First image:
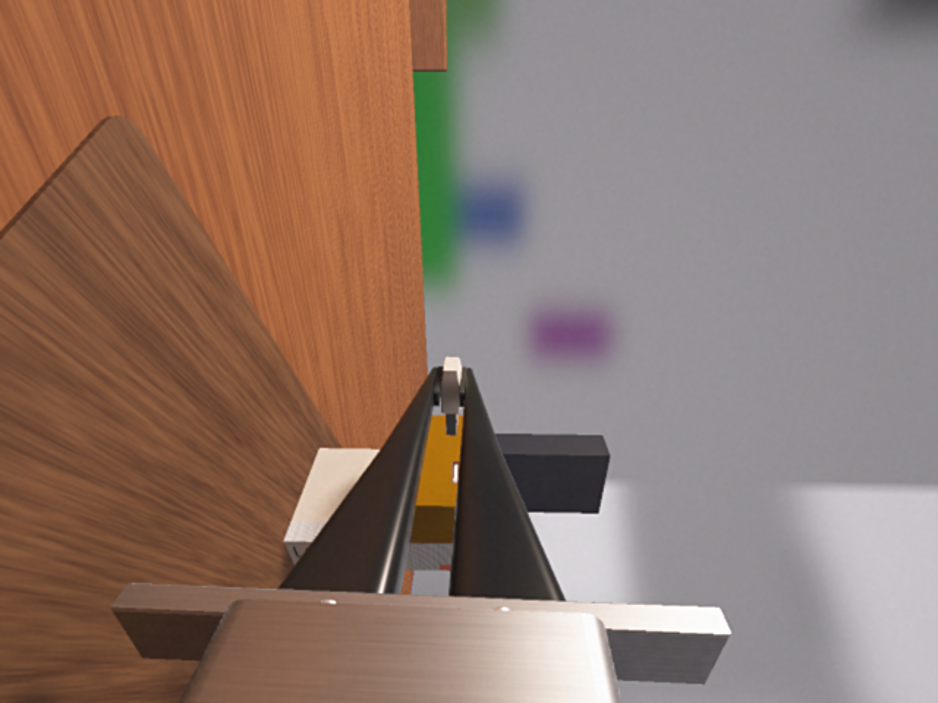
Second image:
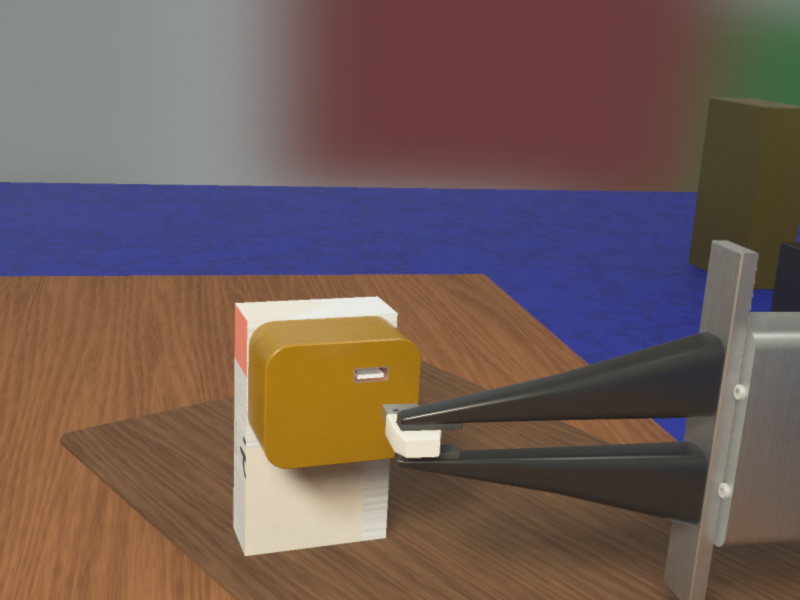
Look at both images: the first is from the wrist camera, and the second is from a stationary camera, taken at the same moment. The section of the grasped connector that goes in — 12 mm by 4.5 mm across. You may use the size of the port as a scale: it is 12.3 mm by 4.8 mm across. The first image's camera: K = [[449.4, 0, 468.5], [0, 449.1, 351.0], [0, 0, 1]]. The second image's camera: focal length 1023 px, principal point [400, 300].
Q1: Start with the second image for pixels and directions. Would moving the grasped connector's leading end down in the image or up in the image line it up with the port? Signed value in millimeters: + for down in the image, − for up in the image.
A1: -2
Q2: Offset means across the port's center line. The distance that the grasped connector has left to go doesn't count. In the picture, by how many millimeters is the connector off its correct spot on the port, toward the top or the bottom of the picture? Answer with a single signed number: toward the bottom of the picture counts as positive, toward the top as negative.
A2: +2 mm
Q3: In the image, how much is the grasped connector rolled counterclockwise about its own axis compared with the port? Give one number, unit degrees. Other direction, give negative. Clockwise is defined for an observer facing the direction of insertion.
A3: -1
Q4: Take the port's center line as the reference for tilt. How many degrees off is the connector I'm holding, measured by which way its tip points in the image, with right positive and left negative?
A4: 7°
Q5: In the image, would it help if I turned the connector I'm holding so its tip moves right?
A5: No
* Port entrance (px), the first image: [457, 471]
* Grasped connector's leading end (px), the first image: [452, 426]
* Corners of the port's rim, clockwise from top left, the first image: [453, 461], [463, 461], [462, 482], [451, 482]
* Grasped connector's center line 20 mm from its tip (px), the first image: [451, 388]
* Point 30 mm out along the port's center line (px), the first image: [456, 426]
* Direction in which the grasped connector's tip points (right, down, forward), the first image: [-0.01, 0.87, 0.49]
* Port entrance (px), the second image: [371, 374]
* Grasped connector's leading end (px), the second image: [399, 410]
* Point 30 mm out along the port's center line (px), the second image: [399, 405]
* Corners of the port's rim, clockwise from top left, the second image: [355, 369], [388, 367], [387, 379], [354, 382]
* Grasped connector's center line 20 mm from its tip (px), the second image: [413, 433]
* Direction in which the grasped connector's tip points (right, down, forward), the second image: [-0.22, -0.27, 0.94]
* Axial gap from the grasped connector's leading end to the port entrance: 30 mm
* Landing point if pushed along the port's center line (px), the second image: [371, 379]
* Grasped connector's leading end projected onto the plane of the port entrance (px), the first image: [453, 472]
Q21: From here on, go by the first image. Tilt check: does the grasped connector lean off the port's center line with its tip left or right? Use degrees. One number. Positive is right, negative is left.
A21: -1
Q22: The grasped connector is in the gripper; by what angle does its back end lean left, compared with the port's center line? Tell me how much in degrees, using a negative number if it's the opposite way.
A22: -1
